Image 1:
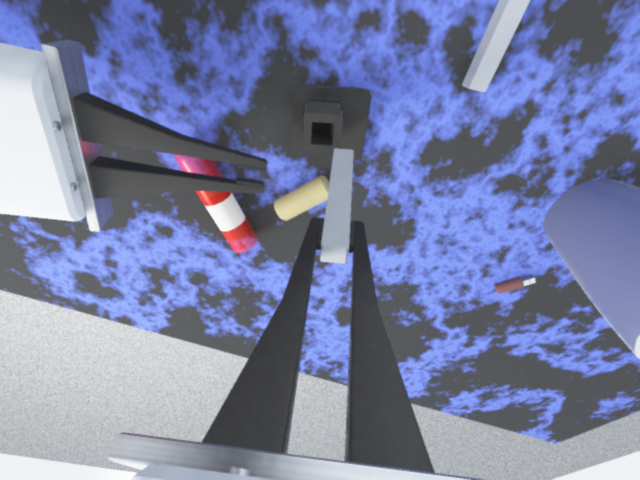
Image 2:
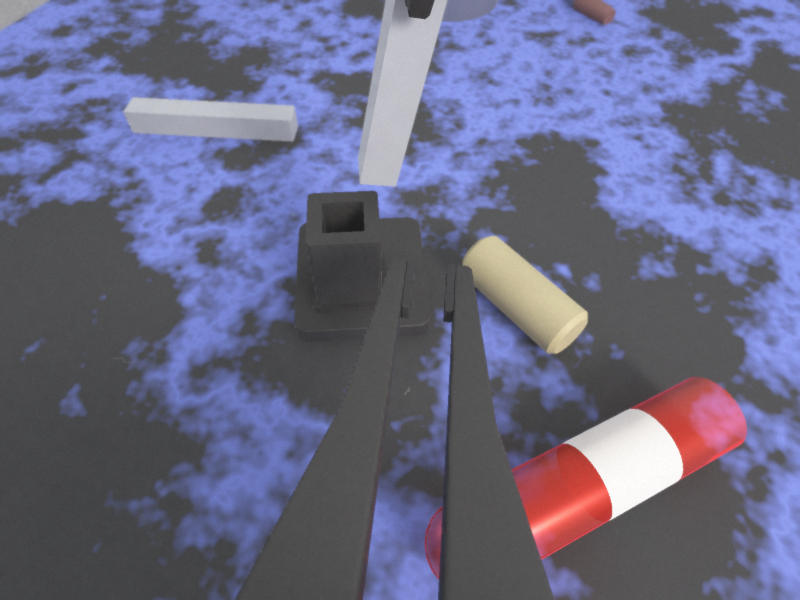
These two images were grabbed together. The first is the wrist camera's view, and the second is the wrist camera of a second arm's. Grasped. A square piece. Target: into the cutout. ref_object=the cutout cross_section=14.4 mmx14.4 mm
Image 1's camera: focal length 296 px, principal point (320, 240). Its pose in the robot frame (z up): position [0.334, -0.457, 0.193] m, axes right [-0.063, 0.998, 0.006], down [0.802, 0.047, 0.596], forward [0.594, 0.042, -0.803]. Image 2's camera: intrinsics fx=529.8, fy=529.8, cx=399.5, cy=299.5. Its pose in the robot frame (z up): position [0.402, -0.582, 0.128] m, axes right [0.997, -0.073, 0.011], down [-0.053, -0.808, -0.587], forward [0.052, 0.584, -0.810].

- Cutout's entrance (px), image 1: (322, 134)
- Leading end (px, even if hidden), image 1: (343, 157)
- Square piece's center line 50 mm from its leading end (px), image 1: (338, 205)
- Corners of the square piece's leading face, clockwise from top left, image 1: (335, 149), (352, 150), (350, 164), (334, 163)
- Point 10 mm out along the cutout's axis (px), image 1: (322, 139)
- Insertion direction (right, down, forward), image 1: [-0.01, -0.60, 0.80]
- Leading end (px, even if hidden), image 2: (376, 173)
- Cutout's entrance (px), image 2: (343, 216)
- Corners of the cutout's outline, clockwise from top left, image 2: (322, 203), (363, 201), (364, 231), (321, 233)
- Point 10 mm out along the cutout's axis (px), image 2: (340, 195)
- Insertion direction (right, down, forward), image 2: [-0.01, 0.59, 0.81]
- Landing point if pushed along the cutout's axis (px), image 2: (376, 186)
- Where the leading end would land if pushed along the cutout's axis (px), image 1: (342, 153)

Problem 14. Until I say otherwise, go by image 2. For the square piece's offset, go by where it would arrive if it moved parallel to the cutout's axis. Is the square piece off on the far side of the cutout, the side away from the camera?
Yes

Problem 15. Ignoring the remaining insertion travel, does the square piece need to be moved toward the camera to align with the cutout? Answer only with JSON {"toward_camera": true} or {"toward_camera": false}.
{"toward_camera": true}

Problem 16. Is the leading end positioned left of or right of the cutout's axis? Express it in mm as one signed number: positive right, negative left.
12.6

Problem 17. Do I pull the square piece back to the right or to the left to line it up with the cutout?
left

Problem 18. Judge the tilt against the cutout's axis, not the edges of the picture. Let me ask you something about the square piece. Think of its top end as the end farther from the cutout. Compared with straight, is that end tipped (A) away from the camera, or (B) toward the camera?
B

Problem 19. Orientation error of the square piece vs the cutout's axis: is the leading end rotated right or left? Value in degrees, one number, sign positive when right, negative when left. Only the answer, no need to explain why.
-10.2

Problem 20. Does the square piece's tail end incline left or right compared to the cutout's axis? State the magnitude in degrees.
Right, 10.2°
